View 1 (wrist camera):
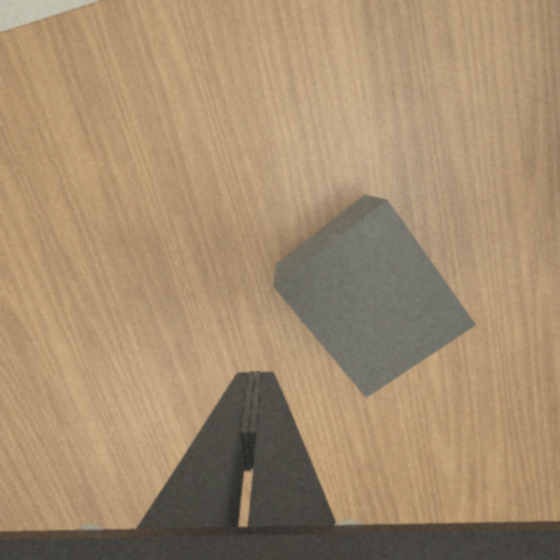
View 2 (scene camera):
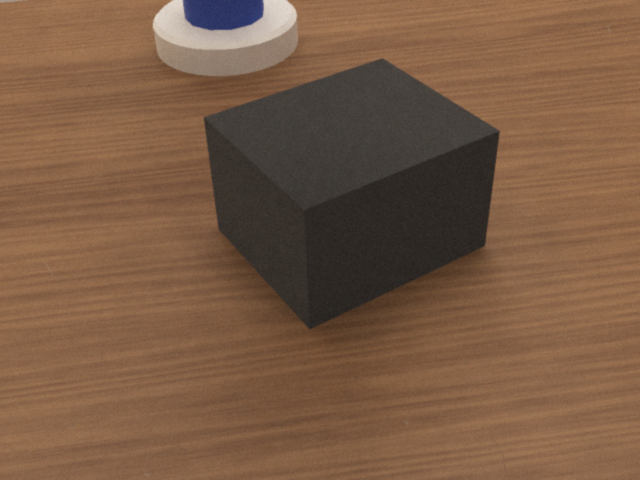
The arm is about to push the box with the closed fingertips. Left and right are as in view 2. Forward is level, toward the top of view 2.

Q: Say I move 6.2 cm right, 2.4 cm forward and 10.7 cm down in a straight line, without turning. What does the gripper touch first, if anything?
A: Nothing
